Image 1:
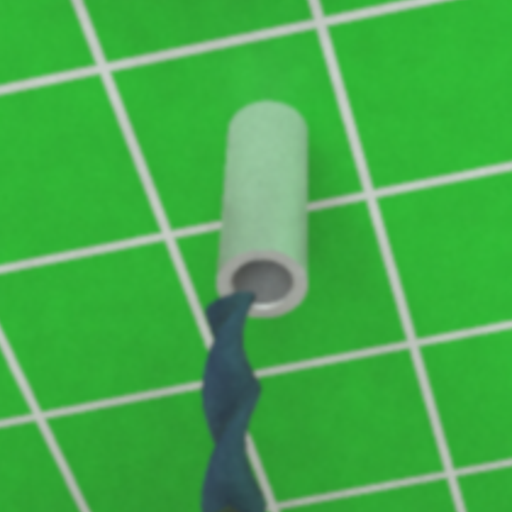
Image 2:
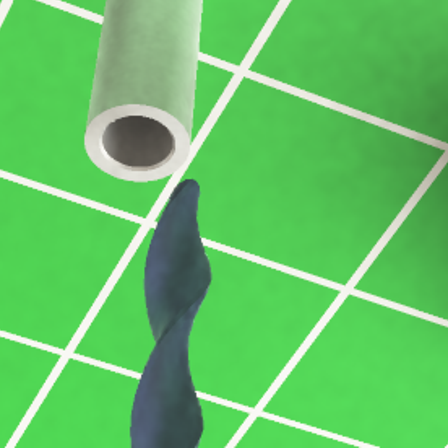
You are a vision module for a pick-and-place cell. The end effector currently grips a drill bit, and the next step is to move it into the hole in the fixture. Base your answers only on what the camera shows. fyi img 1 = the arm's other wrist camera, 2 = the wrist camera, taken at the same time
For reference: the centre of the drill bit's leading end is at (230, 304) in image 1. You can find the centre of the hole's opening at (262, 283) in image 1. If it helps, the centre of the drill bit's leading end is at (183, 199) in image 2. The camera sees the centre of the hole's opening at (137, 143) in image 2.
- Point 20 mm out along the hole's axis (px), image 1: (256, 428)
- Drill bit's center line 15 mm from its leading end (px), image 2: (172, 345)
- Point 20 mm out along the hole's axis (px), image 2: (116, 318)
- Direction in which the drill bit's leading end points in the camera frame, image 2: [0.00, -0.67, 0.75]
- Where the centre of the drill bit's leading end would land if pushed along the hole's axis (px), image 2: (188, 143)
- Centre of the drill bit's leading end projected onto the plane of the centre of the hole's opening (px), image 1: (233, 258)

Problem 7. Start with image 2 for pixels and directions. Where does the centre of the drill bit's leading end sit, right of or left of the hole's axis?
Right

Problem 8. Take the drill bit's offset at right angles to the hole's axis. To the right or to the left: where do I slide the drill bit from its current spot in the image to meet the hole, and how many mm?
To the left, 4.5 mm

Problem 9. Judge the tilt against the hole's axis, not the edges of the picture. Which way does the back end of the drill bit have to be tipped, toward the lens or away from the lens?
Toward the lens

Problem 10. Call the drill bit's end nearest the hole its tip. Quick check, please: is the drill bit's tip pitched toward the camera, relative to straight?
Yes

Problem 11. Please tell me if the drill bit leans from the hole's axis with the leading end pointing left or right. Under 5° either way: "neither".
neither

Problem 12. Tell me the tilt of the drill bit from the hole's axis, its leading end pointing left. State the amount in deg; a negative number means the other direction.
1

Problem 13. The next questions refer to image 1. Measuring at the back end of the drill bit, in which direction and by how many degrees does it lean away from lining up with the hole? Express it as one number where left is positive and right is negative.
-3°

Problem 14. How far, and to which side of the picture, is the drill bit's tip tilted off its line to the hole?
3° to the left
